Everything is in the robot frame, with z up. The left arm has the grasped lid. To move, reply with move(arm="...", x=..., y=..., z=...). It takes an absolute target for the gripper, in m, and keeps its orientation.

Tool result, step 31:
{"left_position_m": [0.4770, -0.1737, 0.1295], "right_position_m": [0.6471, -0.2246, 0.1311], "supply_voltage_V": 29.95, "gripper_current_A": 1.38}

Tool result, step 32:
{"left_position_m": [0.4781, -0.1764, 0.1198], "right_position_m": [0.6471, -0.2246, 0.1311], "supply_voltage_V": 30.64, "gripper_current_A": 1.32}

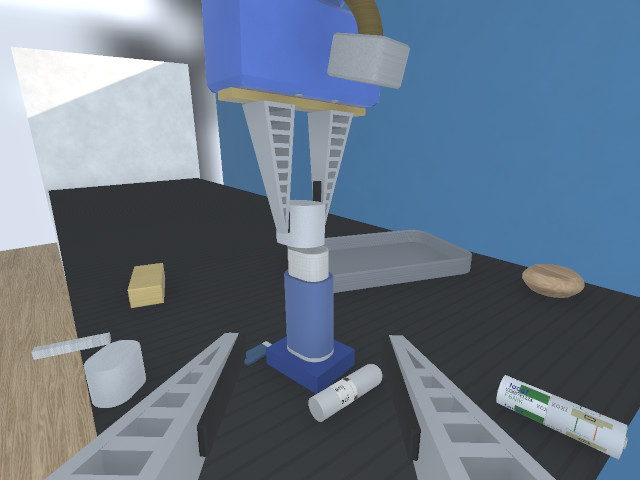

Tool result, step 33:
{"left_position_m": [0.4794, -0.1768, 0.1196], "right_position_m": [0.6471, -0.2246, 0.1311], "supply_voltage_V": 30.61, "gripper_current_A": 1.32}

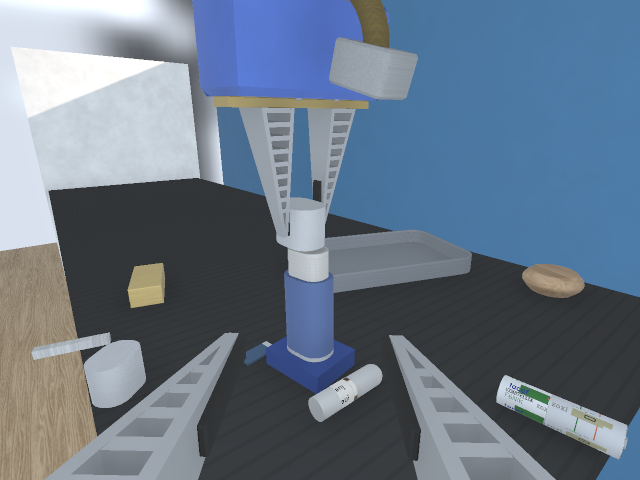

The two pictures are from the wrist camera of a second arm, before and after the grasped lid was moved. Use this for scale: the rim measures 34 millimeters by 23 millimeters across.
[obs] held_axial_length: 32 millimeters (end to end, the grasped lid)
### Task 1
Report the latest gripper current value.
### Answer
1.32 A

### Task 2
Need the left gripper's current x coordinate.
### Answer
0.4794
